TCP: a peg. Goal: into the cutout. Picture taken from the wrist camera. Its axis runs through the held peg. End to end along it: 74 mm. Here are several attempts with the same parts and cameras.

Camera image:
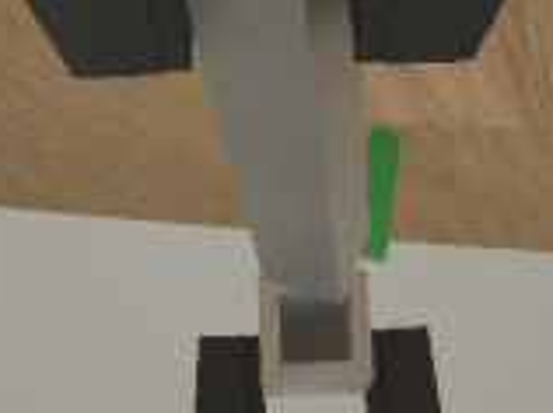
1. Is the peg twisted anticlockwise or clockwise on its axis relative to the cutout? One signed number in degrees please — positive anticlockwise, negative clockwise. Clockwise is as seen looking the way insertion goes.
-24
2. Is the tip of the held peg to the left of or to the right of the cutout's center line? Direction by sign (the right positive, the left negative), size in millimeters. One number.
-0.2
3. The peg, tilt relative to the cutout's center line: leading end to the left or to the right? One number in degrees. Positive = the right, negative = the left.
+5
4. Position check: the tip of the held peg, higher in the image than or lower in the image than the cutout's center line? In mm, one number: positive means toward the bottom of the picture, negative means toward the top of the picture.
-4.9
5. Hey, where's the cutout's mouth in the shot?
[315, 325]
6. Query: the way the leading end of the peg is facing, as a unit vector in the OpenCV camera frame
[0.12, 0.49, 0.86]

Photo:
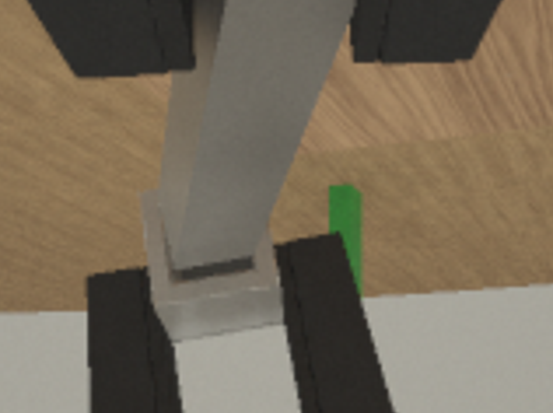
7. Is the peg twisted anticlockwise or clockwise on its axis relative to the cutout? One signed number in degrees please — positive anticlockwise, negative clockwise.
+4
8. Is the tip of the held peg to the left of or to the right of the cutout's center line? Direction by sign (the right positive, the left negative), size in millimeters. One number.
0.0
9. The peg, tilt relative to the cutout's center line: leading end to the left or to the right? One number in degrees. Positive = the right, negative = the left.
-10
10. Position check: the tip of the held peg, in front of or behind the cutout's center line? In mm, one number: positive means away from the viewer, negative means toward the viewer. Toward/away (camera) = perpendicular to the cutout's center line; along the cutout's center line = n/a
0.0
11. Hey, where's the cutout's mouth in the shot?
[207, 236]
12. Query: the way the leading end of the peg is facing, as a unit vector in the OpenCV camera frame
[-0.14, 0.41, 0.90]

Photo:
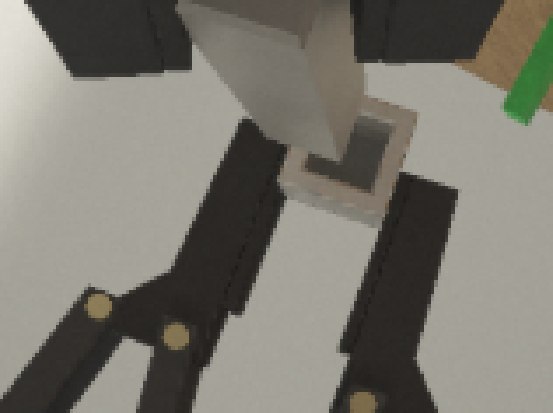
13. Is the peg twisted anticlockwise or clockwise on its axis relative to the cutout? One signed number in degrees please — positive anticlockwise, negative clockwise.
0
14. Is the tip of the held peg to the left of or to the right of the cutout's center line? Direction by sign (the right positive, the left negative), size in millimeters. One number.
-4.7
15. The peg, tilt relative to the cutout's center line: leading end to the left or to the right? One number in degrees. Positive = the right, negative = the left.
+1
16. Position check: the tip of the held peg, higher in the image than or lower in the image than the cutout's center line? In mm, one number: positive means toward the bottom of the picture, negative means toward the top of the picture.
-1.7
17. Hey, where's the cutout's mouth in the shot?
[348, 146]
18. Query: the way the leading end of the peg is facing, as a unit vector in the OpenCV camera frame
[0.12, 0.12, 0.98]

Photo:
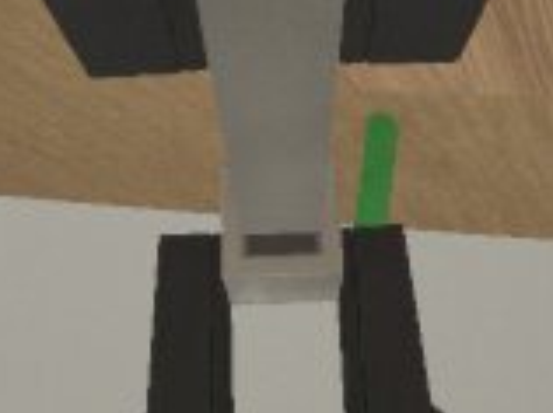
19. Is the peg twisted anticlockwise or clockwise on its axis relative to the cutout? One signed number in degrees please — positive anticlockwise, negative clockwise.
0
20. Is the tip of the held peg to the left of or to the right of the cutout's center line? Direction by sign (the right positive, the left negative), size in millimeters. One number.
0.0
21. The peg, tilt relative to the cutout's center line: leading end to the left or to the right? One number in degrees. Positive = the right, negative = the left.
0
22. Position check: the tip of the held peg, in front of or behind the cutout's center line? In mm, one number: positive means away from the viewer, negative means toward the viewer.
0.0
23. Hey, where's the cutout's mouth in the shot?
[280, 217]
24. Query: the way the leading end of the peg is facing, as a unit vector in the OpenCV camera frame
[0.03, 0.34, 0.94]

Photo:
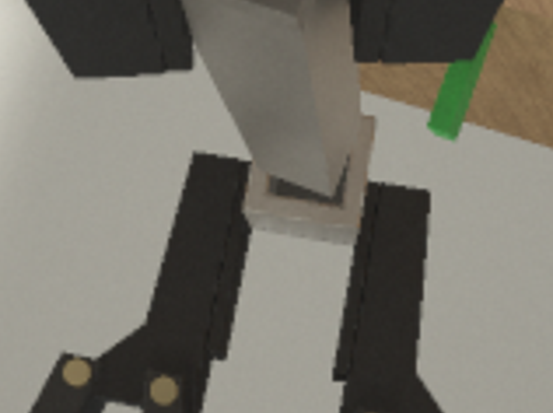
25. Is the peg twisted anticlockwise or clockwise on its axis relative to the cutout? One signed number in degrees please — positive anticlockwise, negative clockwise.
-12
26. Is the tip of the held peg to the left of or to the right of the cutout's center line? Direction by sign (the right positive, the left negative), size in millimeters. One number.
0.0
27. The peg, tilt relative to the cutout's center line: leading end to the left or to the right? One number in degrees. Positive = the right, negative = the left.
+3
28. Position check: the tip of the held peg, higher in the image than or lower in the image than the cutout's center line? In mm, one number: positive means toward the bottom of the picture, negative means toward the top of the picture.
+0.1
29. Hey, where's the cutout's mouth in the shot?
[310, 162]
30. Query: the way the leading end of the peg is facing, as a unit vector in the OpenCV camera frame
[0.11, 0.21, 0.97]

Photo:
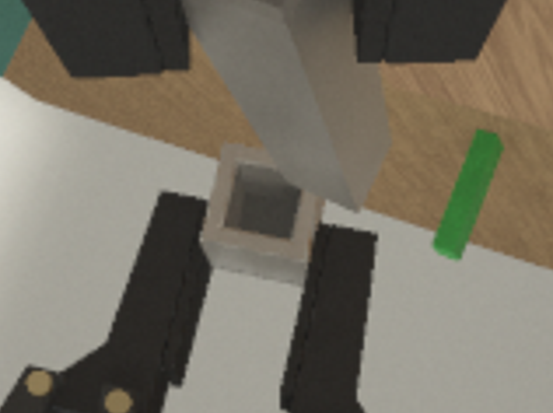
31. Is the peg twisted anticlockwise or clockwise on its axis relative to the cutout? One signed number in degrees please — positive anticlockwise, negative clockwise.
-14
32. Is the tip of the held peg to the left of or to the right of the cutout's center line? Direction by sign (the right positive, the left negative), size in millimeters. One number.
+12.9
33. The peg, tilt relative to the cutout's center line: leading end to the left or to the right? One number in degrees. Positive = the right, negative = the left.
+7
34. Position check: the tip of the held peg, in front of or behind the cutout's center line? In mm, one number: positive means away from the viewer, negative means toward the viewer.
-3.1
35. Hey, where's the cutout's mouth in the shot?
[264, 199]
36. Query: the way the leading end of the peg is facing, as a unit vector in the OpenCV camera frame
[0.18, 0.25, 0.95]

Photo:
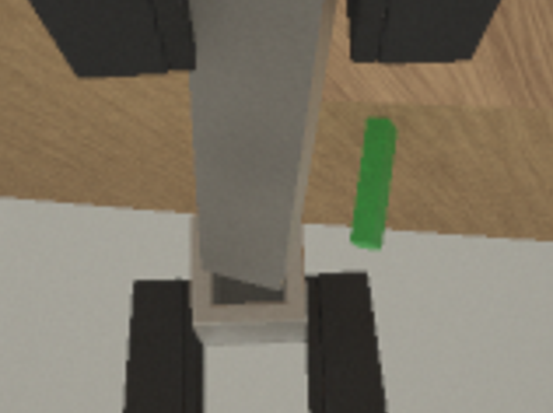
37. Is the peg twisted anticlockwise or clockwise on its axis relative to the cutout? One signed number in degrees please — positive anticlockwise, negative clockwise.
-17
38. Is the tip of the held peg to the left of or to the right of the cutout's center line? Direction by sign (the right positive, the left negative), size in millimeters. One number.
+1.6
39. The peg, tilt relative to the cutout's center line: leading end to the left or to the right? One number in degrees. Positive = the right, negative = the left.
-4
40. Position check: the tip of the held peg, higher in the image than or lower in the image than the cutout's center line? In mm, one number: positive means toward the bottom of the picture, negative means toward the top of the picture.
+1.9
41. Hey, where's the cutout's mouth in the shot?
[247, 267]
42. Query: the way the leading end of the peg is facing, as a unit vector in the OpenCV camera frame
[-0.03, 0.46, 0.89]

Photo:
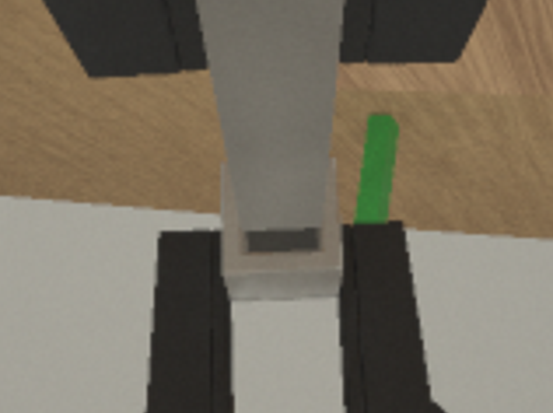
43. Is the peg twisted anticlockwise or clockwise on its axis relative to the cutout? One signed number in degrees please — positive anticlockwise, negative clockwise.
0
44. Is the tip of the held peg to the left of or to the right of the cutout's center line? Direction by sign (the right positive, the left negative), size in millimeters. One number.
+0.1
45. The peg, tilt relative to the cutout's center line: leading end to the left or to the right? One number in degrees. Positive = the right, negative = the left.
0
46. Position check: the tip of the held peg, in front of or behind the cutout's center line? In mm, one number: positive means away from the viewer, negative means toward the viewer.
+0.1
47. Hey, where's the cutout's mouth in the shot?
[280, 213]
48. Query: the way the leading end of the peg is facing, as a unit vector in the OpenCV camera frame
[0.03, 0.33, 0.94]
